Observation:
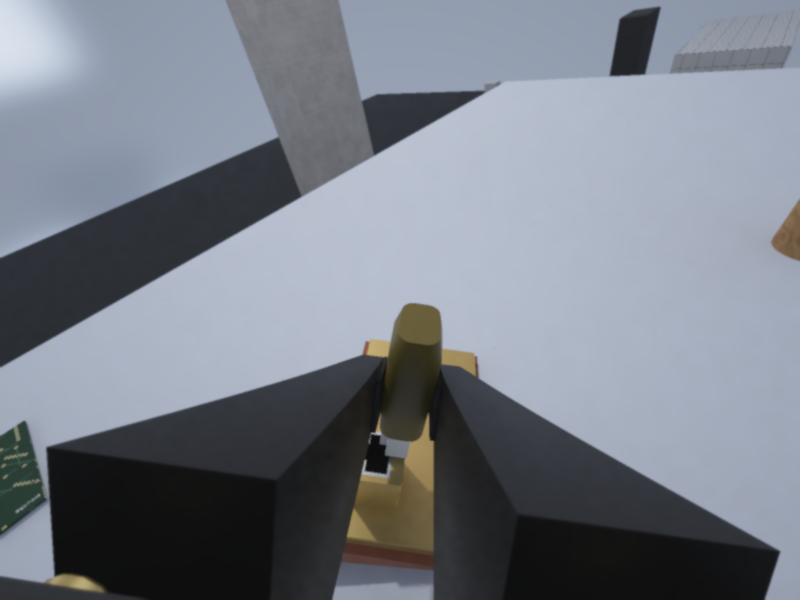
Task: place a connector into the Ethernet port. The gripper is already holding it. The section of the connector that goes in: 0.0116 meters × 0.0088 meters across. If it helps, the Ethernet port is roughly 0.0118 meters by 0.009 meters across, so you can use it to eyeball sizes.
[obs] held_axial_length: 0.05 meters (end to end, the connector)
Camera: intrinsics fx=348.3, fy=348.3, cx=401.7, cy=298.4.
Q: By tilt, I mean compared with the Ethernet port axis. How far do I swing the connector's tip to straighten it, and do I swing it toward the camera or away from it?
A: 4°, away from the camera

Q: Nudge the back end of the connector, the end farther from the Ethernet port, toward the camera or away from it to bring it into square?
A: Toward the camera

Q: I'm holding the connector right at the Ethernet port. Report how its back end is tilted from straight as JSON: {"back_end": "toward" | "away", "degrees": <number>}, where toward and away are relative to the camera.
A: {"back_end": "away", "degrees": 4}

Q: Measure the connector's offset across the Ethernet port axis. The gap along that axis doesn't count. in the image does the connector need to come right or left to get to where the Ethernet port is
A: left

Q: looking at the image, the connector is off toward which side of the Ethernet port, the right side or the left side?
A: the right side

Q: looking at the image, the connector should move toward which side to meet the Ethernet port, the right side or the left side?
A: the left side

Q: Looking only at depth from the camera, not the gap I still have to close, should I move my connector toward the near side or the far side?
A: Toward the near side.

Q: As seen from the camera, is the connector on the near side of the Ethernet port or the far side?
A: far

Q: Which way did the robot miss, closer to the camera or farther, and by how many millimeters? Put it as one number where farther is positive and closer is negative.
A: +4.4 mm
